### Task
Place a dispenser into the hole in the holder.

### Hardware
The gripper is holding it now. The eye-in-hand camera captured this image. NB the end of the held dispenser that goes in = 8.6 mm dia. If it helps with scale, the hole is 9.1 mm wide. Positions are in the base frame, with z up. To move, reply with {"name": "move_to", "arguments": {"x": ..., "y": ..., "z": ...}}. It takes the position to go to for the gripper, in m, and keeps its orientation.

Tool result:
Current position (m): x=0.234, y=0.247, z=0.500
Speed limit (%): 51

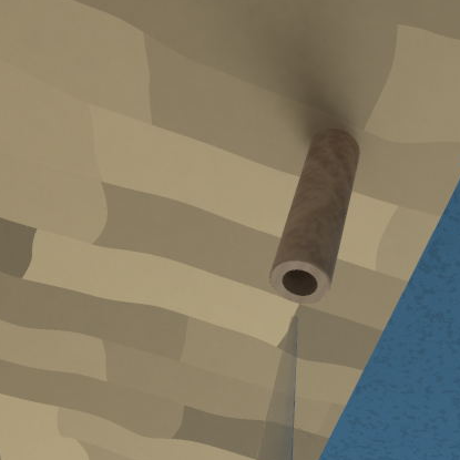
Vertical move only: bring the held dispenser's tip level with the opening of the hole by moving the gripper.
{"name": "move_to", "arguments": {"x": 0.234, "y": 0.247, "z": 0.484}}
